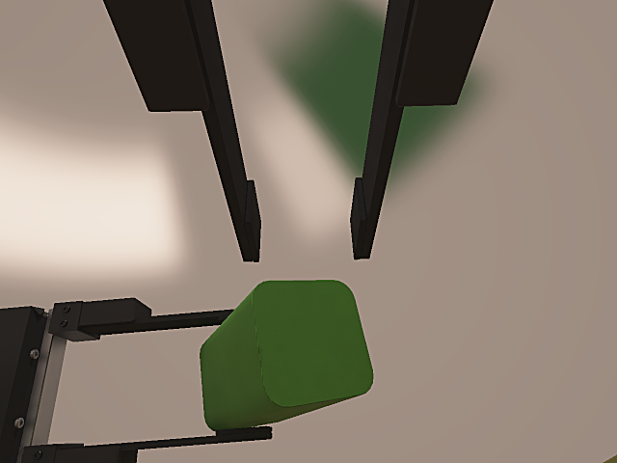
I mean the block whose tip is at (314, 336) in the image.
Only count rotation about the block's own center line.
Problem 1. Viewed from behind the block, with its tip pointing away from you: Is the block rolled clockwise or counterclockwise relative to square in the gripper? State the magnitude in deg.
Clockwise, 6°

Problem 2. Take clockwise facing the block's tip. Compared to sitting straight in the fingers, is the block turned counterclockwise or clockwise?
Counterclockwise

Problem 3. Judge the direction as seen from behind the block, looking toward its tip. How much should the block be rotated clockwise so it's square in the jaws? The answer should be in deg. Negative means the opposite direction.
-6

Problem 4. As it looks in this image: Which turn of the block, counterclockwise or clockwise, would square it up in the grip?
Clockwise
